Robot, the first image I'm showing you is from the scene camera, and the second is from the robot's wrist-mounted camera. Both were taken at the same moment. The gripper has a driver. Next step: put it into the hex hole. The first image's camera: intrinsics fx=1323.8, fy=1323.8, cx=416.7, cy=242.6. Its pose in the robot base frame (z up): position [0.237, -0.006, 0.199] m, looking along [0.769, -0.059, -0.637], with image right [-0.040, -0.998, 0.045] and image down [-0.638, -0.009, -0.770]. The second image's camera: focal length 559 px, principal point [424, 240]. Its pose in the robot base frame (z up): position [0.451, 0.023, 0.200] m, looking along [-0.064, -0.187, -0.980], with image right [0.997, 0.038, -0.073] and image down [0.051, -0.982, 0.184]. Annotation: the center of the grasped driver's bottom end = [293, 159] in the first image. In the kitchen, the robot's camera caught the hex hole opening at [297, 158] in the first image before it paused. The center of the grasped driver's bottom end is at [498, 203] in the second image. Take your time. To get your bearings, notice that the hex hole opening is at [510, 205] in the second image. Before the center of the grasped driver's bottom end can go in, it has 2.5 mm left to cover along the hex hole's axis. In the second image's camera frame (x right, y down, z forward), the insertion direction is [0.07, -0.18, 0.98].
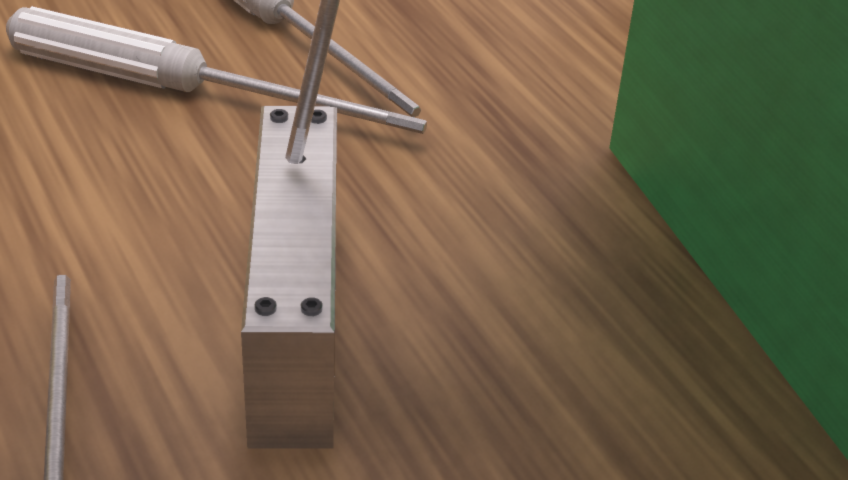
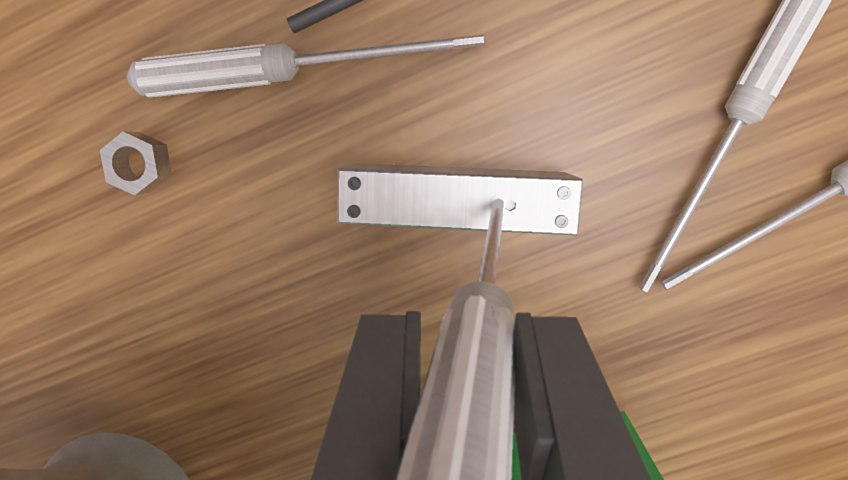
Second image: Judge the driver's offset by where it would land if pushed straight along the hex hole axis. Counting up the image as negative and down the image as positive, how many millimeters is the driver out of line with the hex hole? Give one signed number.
-0.9 mm
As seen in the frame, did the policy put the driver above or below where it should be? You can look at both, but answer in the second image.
Above
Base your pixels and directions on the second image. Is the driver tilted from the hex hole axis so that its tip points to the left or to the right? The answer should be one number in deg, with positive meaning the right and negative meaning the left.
5.6
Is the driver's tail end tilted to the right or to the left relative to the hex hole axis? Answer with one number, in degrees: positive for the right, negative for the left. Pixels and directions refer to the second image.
-5.6
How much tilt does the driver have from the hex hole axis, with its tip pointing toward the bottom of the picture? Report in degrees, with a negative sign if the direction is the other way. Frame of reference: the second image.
-10.6
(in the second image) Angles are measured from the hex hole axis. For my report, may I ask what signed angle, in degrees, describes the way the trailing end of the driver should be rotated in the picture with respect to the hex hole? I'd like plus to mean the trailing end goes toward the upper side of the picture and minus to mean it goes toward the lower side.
+10.6°
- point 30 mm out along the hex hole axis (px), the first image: [295, 36]
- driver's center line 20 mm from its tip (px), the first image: [310, 85]
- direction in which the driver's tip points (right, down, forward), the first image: [-0.24, 0.69, 0.68]
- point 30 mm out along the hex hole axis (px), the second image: [520, 220]
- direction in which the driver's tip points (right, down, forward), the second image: [0.17, -0.36, 0.92]
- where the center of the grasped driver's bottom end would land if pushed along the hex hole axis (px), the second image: [498, 202]
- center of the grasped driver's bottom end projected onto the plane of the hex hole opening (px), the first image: [293, 169]
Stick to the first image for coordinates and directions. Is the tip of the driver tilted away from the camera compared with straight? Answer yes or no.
yes
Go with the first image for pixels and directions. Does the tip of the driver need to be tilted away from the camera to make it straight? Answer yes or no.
no
